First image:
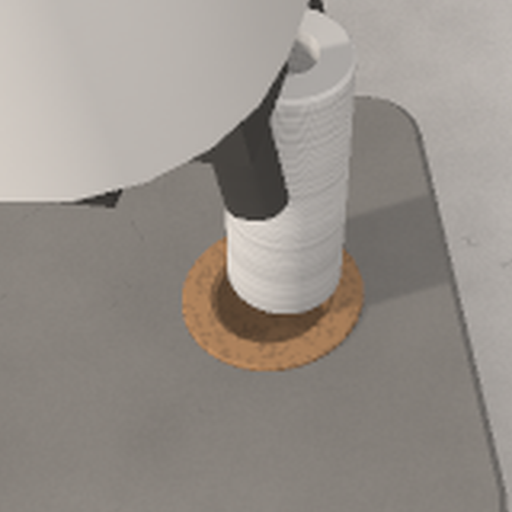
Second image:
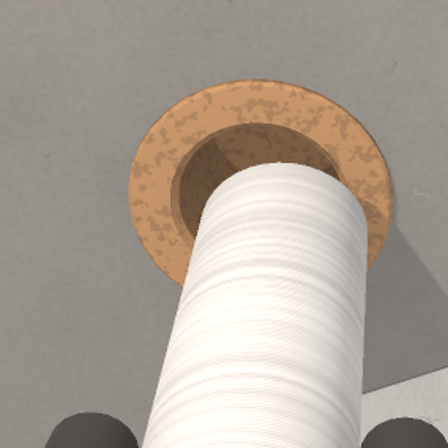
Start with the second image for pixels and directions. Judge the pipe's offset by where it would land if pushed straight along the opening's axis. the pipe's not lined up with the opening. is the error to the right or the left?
to the right
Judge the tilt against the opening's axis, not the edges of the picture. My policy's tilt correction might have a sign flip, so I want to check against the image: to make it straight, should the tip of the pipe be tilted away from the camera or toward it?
The tip should be tilted away from the camera.
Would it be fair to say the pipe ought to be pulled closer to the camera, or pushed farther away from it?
pulled
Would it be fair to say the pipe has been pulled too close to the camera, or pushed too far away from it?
pushed
